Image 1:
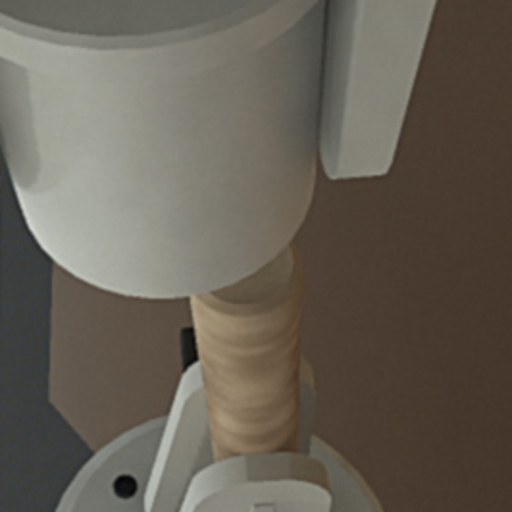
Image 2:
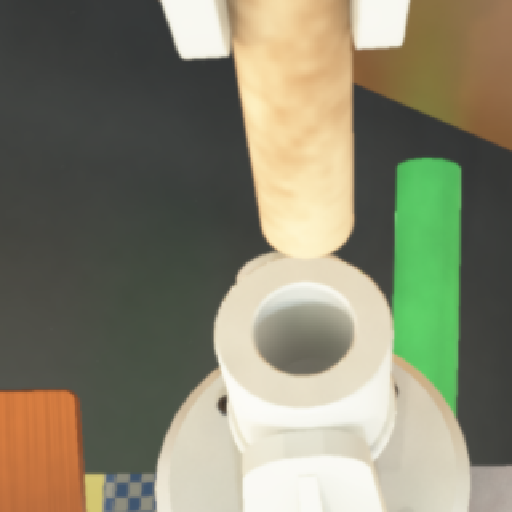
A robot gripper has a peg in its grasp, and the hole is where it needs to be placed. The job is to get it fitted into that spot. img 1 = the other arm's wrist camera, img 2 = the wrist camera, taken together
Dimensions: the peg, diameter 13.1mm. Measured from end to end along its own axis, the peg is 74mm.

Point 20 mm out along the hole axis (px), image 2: (296, 259)
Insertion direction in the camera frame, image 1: [0.00, -0.37, -0.93]
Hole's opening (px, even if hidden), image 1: (167, 174)
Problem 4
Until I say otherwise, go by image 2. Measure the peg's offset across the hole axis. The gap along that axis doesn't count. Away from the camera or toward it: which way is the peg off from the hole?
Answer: away
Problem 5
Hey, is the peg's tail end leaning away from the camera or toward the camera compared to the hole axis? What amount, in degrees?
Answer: Away, 0.8°
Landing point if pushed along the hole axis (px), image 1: (239, 151)
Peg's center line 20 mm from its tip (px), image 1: (249, 352)
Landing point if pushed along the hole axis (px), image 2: (313, 288)
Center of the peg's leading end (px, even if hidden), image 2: (307, 223)
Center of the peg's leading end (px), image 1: (243, 262)
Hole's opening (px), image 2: (304, 328)
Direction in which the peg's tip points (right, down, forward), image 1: [-0.02, -0.37, -0.93]
